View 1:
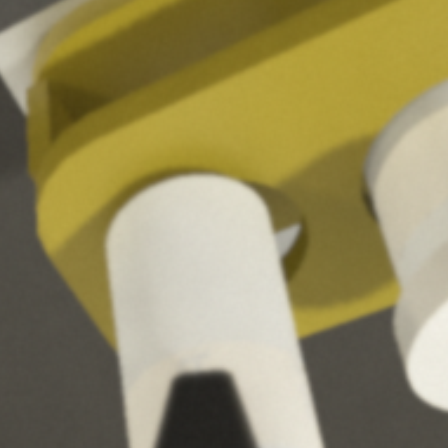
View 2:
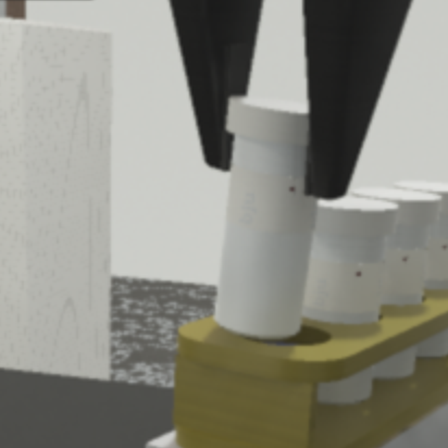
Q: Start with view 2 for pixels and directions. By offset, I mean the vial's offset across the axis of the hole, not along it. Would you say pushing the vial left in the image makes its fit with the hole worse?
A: Yes
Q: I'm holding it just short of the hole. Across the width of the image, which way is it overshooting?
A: To the left.
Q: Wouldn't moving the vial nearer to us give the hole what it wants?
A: Yes
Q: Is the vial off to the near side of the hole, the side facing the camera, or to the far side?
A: far
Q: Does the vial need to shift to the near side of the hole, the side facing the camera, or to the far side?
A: near
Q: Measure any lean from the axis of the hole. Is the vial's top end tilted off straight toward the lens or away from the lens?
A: Toward the lens, 3 degrees.
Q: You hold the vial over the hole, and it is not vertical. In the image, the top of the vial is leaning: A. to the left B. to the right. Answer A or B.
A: B
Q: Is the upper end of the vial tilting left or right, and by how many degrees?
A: Right, 4 degrees
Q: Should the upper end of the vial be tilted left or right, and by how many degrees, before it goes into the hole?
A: Left, 4 degrees
